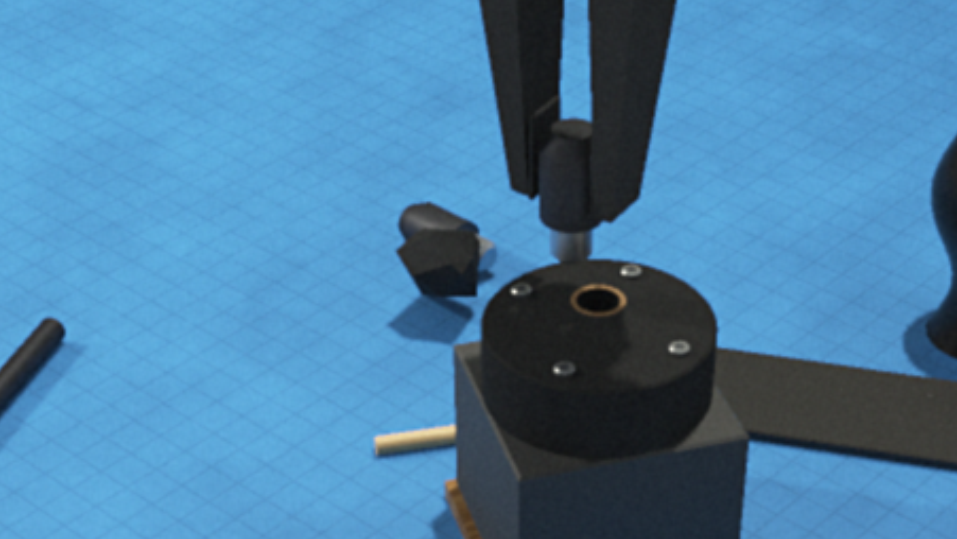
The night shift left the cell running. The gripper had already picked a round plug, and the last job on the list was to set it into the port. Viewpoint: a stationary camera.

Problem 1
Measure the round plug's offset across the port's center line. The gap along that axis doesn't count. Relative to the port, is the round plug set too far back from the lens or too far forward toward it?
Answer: Too far back from the lens, 5 mm.
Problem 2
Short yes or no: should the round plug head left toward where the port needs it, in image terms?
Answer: No
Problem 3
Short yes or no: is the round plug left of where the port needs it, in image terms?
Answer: Yes
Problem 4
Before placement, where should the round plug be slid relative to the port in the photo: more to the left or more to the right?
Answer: It should be slid more to the right.
